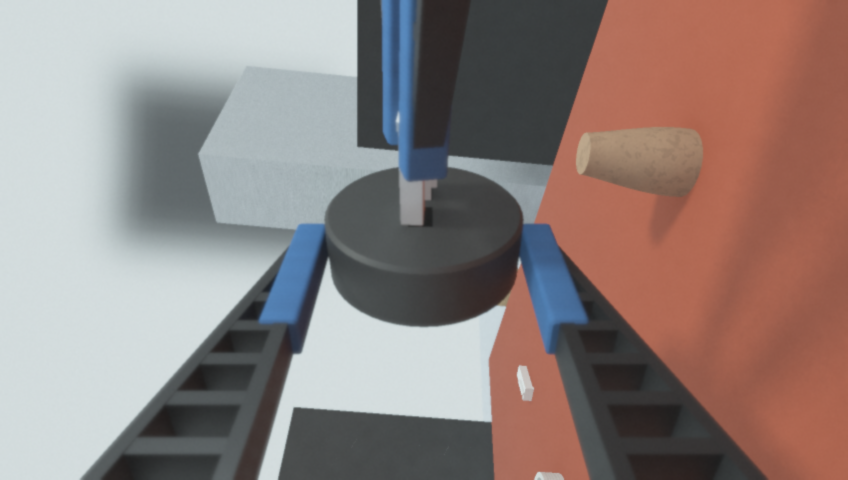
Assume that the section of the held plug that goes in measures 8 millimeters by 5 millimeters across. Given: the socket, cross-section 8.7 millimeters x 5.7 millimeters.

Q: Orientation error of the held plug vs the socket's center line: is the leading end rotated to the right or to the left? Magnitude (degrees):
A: 0°
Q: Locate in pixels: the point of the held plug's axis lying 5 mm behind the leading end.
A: (412, 198)
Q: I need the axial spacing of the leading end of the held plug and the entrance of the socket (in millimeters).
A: 0.2 mm
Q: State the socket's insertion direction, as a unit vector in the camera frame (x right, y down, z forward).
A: [0.00, 0.82, 0.58]
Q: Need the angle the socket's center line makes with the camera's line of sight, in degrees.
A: 57°
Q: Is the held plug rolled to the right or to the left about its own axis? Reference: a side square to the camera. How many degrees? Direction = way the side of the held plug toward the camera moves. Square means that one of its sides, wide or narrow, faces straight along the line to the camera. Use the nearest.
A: left, 5°
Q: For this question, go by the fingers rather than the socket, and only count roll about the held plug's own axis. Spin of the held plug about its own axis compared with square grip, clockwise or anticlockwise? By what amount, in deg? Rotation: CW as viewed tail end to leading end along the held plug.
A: clockwise, 17°
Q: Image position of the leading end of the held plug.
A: (413, 216)
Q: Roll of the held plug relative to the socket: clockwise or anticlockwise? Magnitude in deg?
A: clockwise, 3°
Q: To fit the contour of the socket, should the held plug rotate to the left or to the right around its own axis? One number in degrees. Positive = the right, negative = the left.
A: 3
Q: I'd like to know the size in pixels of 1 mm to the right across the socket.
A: 4.3
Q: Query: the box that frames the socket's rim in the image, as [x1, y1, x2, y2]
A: [408, 206, 433, 226]
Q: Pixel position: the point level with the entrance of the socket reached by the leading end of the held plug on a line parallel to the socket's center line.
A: (413, 216)
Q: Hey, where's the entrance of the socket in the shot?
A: (420, 216)
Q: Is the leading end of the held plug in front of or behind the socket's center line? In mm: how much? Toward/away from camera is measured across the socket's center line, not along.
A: in front, 0.1 mm
